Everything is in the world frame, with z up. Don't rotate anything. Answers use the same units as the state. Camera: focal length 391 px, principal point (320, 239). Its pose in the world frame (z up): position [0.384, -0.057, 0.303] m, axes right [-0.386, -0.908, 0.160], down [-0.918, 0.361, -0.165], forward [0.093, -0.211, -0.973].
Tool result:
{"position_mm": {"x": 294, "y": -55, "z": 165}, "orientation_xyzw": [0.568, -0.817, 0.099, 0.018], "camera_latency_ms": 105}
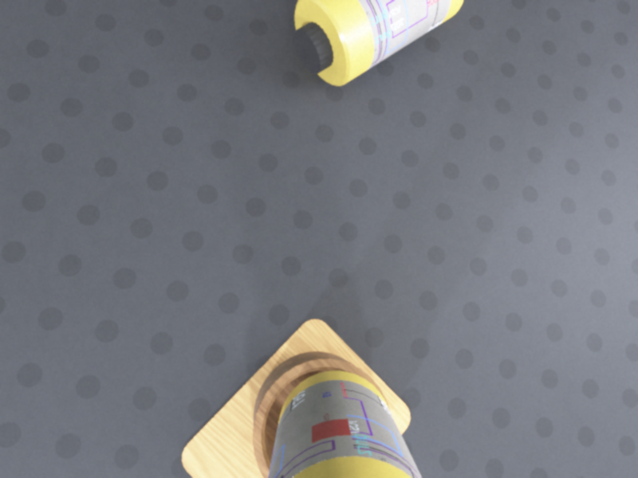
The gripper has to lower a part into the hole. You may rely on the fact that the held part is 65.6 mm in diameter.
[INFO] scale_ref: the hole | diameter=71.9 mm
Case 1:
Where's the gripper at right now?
{"x": 294, "y": -55, "z": 165}

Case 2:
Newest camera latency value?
105 ms
